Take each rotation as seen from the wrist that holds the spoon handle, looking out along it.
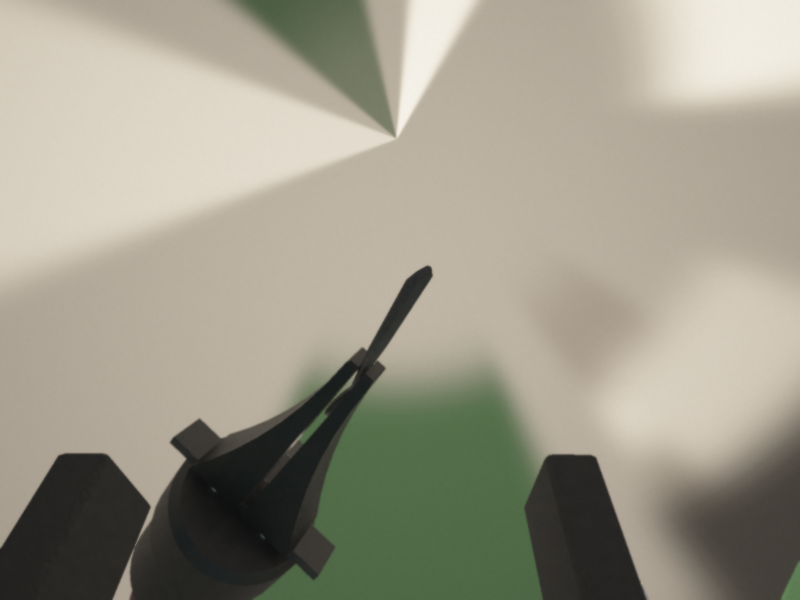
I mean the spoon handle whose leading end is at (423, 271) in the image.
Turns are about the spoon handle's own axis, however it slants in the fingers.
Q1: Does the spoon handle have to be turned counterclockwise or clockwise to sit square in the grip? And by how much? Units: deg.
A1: 14° clockwise
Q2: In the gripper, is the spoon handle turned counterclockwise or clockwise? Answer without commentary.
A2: counterclockwise
